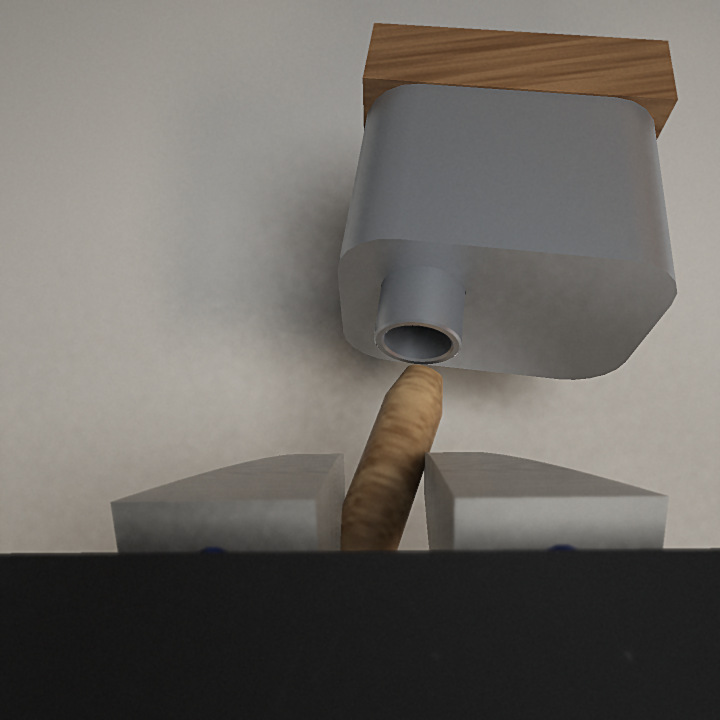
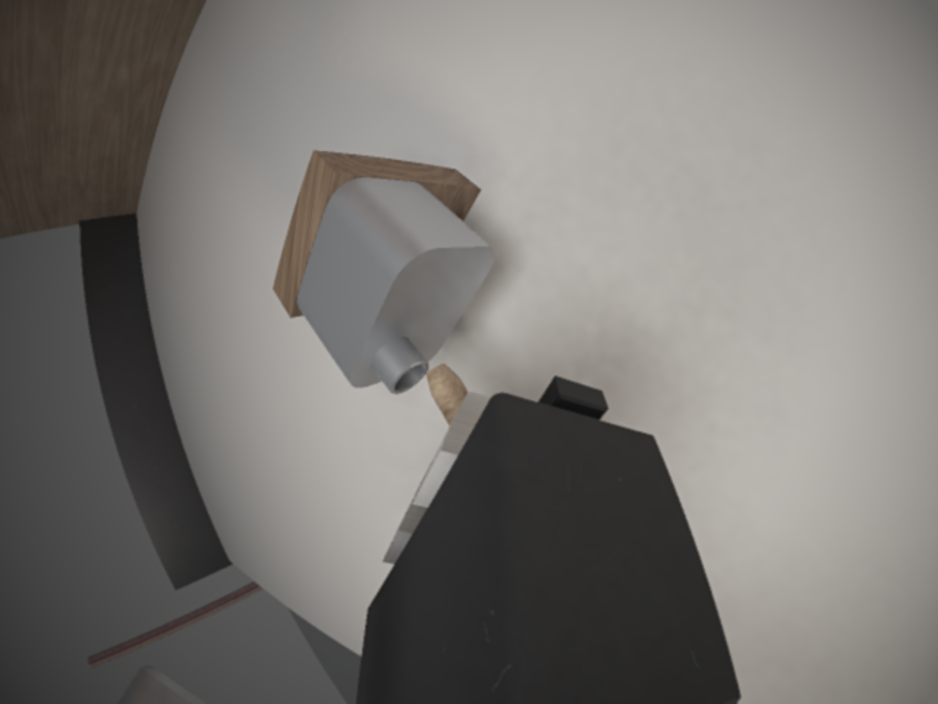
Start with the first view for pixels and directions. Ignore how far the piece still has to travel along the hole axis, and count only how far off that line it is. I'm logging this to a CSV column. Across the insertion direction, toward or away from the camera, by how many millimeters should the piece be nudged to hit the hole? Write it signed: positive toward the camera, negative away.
10.0
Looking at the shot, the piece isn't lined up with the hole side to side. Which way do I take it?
Left
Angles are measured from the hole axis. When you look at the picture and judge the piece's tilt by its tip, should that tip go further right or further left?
The tip should go further left.
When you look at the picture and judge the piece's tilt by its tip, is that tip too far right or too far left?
The tip is too far right.
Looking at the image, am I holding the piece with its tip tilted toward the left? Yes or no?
No
